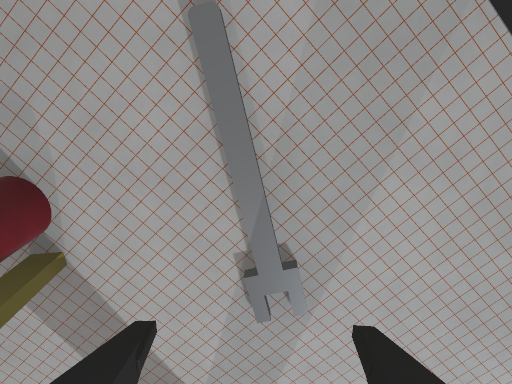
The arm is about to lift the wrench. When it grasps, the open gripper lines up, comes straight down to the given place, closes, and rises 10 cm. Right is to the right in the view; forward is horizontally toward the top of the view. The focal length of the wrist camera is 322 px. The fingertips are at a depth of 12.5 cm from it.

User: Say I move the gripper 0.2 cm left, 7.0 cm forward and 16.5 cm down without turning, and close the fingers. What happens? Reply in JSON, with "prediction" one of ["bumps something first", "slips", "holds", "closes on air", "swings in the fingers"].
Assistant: {"prediction": "swings in the fingers"}

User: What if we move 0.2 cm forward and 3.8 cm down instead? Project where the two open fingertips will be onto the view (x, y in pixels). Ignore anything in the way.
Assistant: (179, 266) and (331, 270)
